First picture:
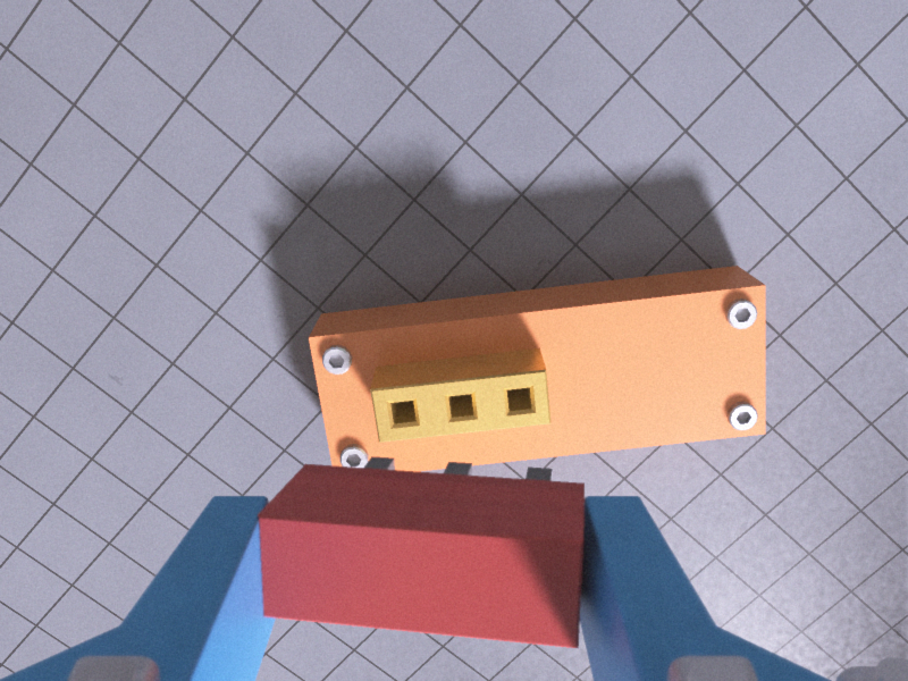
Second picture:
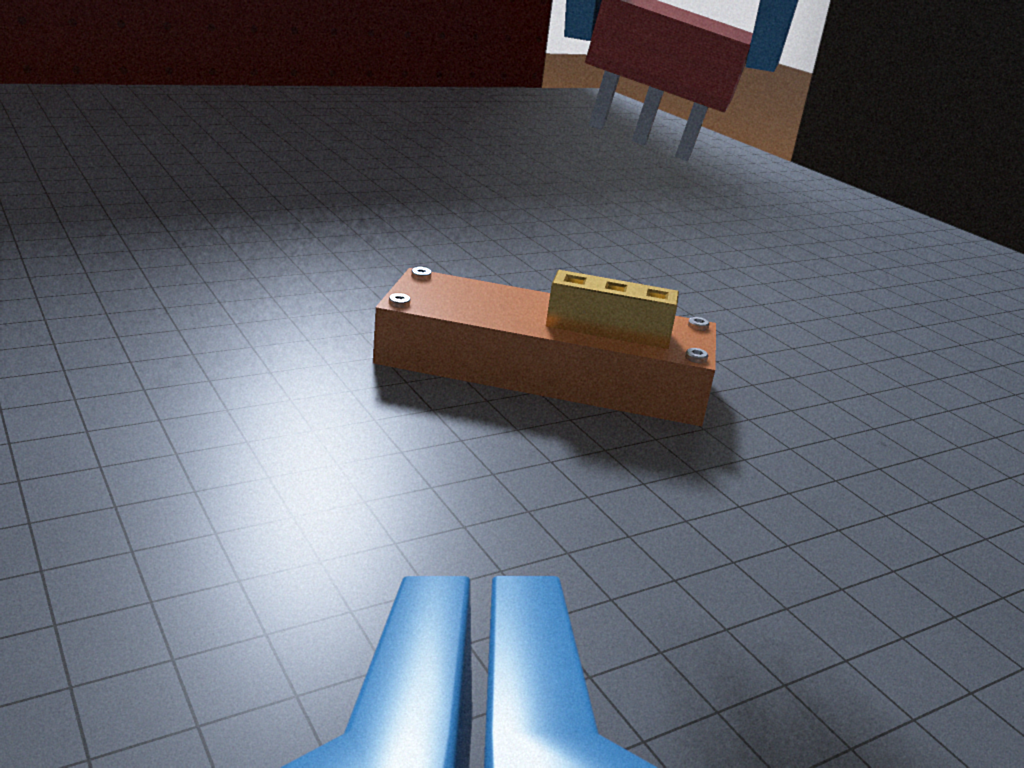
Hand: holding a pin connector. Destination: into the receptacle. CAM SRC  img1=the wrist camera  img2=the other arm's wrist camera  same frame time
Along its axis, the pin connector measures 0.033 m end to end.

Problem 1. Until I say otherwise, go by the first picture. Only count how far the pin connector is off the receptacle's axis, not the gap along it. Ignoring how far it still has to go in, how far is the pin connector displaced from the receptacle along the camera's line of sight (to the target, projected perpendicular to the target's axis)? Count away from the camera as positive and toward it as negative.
-7.5 mm
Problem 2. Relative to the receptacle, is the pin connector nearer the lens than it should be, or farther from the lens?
Nearer
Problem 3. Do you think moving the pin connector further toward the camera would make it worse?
Yes
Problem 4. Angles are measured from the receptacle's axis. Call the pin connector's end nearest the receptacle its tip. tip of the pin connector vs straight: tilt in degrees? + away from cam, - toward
+6.0°
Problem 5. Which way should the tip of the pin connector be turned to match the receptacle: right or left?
Left
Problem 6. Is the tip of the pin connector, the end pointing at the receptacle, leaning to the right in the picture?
Yes
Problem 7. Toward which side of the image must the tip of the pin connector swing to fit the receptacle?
Left
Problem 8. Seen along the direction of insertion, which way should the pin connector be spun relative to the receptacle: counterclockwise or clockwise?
It should be spun counterclockwise.
